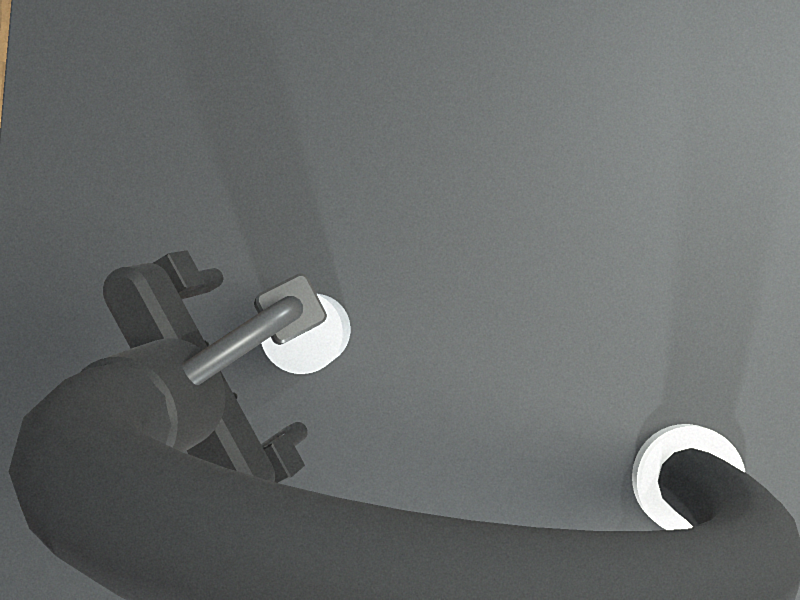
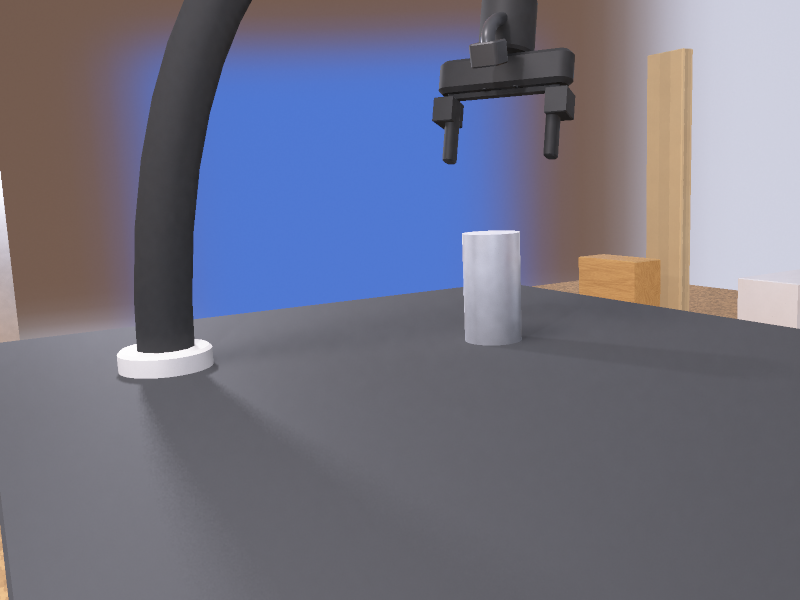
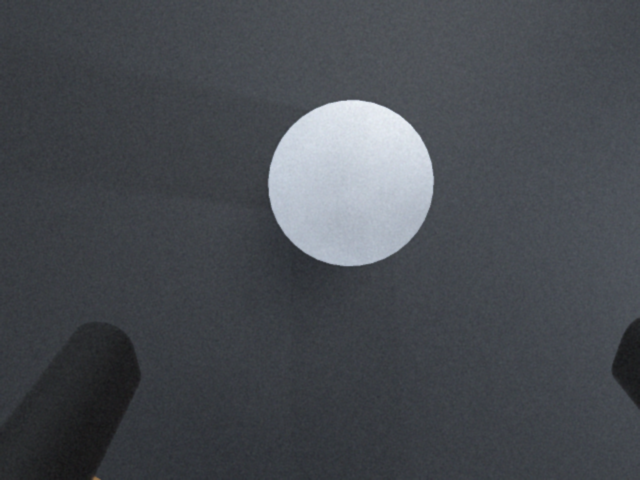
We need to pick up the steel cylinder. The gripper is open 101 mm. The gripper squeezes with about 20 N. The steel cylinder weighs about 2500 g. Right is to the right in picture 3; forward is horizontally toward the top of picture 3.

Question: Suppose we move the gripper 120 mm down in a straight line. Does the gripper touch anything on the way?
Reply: No.
